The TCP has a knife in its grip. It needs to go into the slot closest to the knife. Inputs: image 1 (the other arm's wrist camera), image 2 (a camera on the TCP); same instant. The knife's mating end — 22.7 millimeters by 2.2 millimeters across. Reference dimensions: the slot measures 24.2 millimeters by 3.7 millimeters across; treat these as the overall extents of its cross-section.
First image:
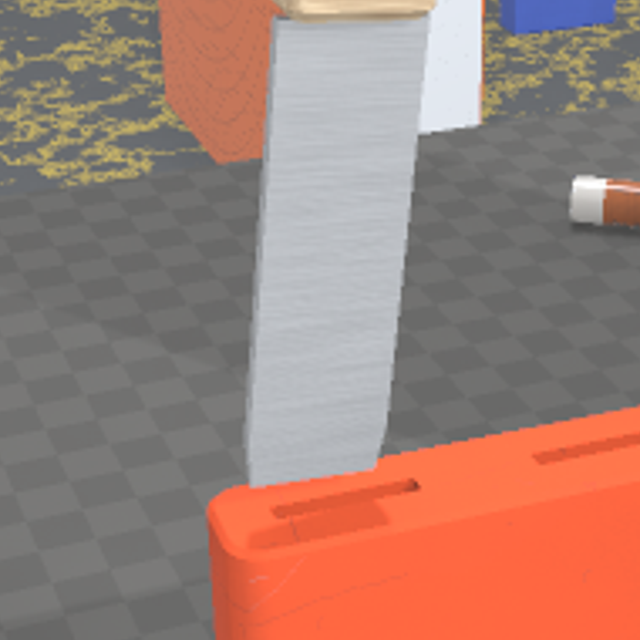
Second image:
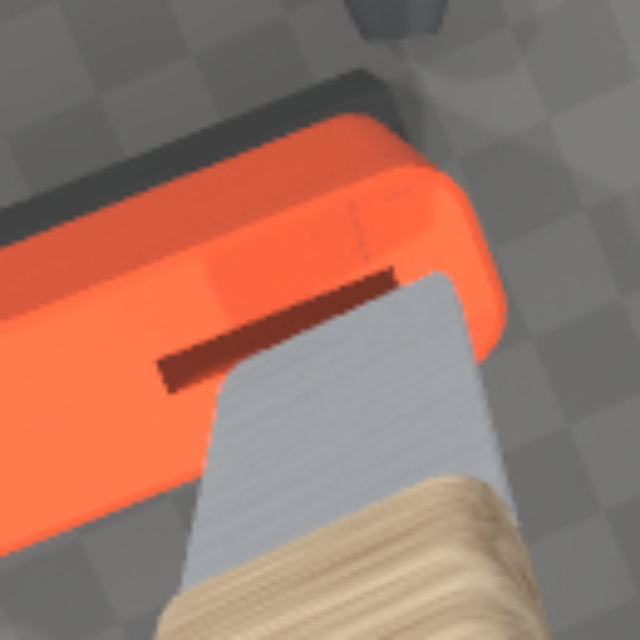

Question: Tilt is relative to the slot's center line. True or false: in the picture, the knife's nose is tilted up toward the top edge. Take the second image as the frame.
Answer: True

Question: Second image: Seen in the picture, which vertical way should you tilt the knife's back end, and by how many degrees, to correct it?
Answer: Up, 2°

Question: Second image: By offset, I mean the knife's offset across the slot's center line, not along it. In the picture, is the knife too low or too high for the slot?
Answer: It's too high in the picture.

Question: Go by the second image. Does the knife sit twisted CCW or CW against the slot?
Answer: It sits twisted 5° CCW.

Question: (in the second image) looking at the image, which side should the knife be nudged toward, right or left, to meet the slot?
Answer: left

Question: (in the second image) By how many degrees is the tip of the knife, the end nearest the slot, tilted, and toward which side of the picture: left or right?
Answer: 6° to the right

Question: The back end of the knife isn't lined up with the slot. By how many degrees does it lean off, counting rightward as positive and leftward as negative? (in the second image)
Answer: -6°

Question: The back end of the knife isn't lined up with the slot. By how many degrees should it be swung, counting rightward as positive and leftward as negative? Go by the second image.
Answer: +6°
